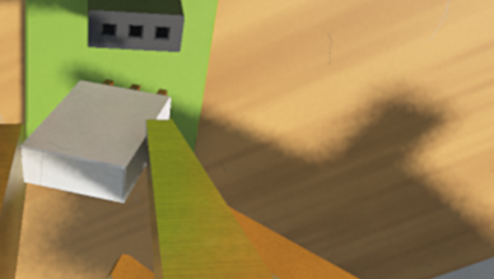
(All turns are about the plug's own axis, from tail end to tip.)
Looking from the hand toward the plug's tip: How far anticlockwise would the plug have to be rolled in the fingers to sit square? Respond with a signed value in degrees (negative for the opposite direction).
5
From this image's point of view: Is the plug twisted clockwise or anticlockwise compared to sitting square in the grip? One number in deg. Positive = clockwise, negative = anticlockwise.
5
